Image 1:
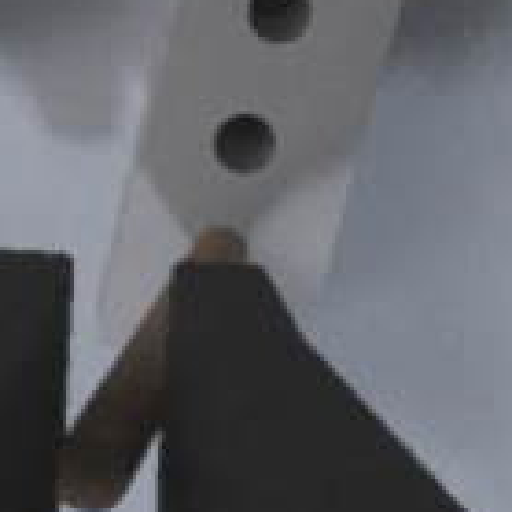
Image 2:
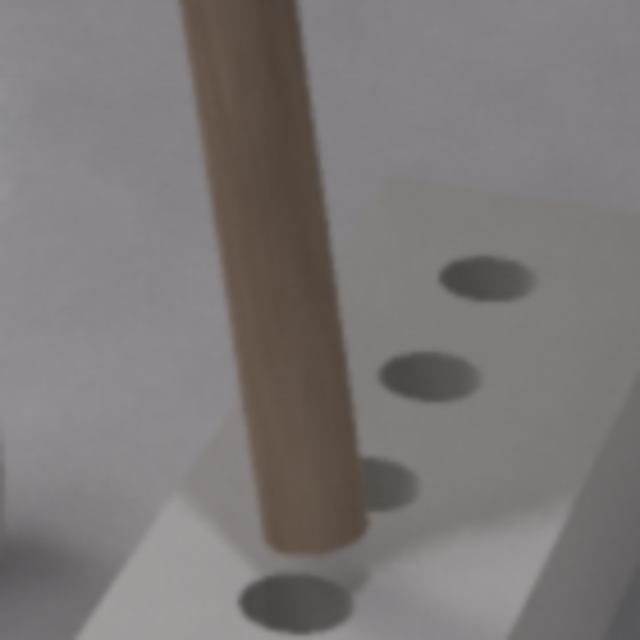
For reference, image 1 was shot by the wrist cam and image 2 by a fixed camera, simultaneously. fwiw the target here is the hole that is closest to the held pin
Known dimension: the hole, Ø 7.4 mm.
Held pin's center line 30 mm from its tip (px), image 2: (253,102)
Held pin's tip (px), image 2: (315,529)
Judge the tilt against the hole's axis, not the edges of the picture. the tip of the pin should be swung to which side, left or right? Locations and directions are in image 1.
left
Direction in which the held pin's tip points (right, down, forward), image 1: [0.23, -0.28, 0.93]
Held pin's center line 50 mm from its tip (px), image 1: (137,392)
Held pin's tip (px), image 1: (220,254)
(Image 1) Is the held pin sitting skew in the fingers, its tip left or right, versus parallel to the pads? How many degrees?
Right, 11°
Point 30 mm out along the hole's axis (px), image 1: (220,350)
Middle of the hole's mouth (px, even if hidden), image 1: (211,270)
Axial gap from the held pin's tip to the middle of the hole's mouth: 3.9 mm
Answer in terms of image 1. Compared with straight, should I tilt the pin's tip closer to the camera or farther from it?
Closer to the camera.
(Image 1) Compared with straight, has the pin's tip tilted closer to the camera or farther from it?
Farther from the camera.
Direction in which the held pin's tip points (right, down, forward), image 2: [0.24, 0.82, 0.52]
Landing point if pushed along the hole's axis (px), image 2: (312,579)
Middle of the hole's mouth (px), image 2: (296,603)
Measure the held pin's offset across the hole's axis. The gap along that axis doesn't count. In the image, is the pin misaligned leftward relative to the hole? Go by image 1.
No
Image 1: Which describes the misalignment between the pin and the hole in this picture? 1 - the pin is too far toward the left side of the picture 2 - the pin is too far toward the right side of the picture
2
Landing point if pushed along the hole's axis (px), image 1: (218,245)
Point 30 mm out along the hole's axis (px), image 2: (327,181)
